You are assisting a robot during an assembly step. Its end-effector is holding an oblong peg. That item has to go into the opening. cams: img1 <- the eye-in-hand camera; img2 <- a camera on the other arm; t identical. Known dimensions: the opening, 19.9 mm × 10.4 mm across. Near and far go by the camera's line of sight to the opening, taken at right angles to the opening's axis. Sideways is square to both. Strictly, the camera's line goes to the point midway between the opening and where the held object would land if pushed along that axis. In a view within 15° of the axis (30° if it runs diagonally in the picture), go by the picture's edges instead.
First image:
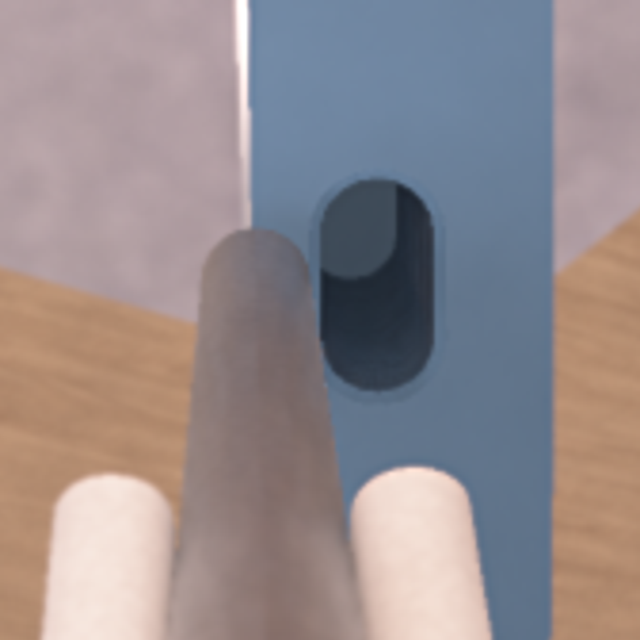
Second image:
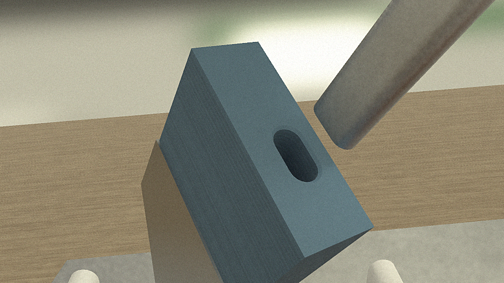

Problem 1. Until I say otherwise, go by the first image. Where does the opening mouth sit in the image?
(378, 288)
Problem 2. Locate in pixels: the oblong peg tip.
(257, 335)
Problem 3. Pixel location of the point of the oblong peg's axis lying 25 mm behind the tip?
(259, 419)
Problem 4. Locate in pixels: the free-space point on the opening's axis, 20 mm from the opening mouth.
(394, 344)
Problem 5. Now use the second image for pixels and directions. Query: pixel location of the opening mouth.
(296, 153)
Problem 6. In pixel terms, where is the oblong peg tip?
(334, 124)
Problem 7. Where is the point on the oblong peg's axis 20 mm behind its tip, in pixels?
(369, 83)
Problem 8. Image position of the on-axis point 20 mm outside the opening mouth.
(327, 115)
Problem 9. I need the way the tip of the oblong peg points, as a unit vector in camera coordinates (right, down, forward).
[-0.35, 0.55, 0.76]
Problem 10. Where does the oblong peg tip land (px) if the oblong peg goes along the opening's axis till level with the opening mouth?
(320, 141)
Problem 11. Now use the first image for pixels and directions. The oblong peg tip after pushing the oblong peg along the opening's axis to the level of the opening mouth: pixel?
(256, 309)
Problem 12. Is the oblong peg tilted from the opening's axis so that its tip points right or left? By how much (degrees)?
0 degrees
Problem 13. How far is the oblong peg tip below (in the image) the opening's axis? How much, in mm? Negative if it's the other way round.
1.8
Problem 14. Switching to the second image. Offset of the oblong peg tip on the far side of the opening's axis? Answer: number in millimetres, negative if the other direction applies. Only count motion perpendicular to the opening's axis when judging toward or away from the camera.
10.6
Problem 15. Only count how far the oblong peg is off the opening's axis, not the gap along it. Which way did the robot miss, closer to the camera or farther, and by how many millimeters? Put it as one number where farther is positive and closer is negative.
+10.6 mm
